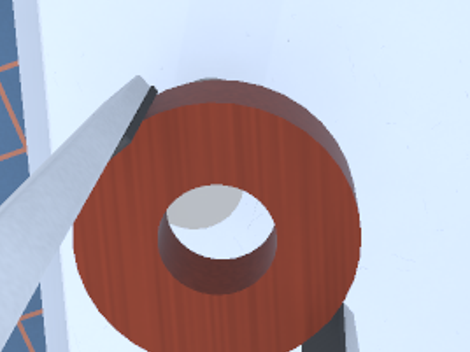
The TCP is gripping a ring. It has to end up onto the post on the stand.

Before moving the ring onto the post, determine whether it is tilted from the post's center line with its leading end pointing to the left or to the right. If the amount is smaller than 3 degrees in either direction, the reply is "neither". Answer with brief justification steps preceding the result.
Leading end at (221, 208)
10 mm back along its center line: (218, 235)
If it were straight, that would be at (216, 233)
The difference has a component of 1.9 px to the right
At about 7.2 px/mm, that's 1.9 / 7.2 = 0.3 mm
Its rear end leans asin(0.3 / 10) = 2° that way, so its leading end points to the left
Final answer: neither
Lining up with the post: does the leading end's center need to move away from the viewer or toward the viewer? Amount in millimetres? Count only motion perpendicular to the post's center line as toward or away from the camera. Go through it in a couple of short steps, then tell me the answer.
Leading end at (221, 208), post at (192, 181)
Gap along the axis ≈ 4.8 mm
Pushed straight on, it lands at (224, 197)
Its miss has a component of 7.8 px away from the viewer
Scale that way ≈ 6.2 px/mm
Offset = 7.8 / 6.2 = 1.3 mm
Final answer: toward, 1.3 mm
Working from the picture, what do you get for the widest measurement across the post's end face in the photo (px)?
103 px
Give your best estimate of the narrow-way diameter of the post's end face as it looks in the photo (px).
96 px
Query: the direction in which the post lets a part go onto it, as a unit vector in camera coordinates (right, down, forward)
[0.00, -0.26, 0.97]
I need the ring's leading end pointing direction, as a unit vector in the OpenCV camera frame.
[-0.02, -0.28, 0.96]
